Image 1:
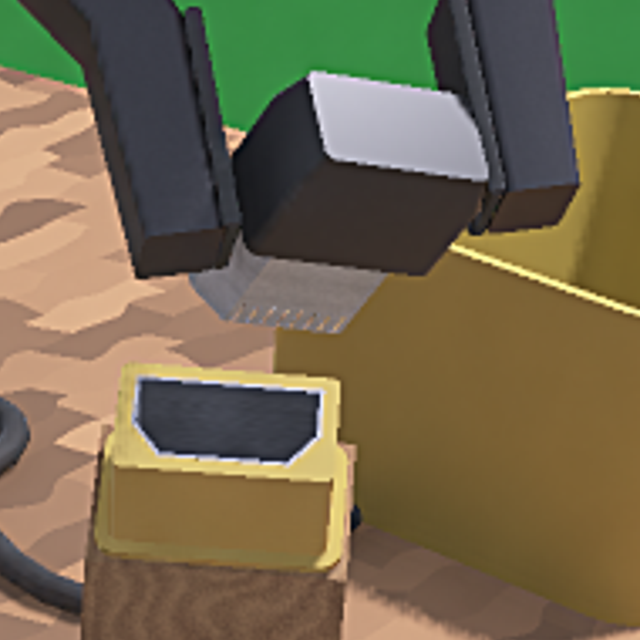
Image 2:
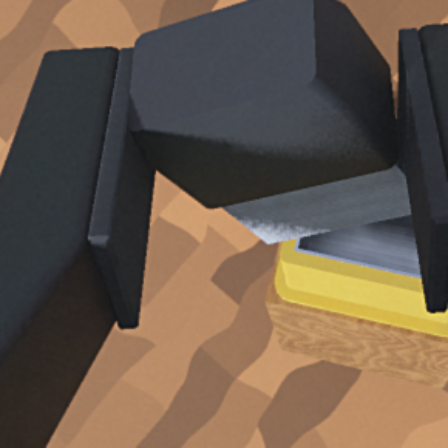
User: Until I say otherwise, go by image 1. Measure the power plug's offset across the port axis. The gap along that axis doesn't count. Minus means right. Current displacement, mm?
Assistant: -5 mm
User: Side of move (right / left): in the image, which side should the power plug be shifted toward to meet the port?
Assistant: Left
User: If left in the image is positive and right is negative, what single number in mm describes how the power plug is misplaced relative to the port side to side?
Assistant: -5 mm
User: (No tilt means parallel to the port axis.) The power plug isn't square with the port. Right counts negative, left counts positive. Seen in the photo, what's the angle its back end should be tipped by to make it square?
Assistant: 23°
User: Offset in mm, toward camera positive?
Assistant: -3 mm
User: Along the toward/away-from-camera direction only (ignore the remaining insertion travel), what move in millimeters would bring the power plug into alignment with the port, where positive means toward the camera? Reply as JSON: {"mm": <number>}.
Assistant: {"mm": 3}
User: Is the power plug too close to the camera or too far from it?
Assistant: Too far
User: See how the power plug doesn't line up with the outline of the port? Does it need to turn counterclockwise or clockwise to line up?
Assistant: clockwise
